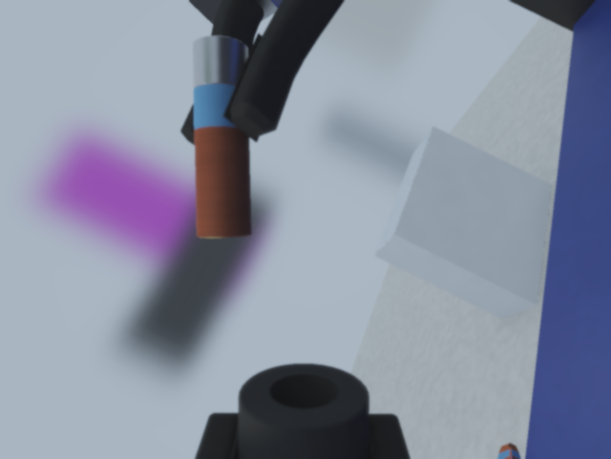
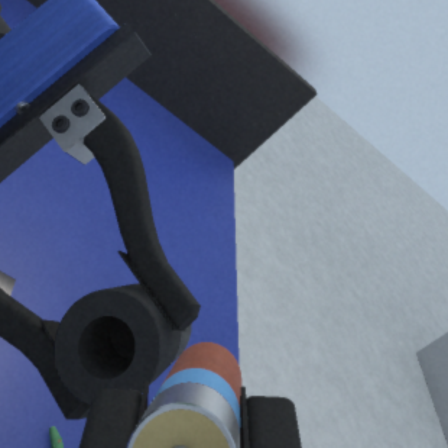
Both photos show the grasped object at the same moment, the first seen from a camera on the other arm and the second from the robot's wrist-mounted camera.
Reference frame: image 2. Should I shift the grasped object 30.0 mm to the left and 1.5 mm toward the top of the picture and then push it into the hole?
No. Tilt the grasped object's back end 3 deg to the left, pivoting on its tip. Then make that move, and slide it straight in.
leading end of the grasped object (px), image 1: [224, 236]
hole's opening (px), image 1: [304, 390]
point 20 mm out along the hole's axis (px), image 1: [305, 301]
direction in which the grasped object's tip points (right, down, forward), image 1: [0.02, 1.00, 0.02]
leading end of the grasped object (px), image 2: [206, 379]
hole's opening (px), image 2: [106, 347]
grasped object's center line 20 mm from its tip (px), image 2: [199, 404]
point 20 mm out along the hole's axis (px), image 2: [82, 359]
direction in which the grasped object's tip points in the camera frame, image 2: [0.05, 0.25, 0.97]
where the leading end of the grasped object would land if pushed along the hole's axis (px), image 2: [221, 355]
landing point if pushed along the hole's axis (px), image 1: [224, 351]
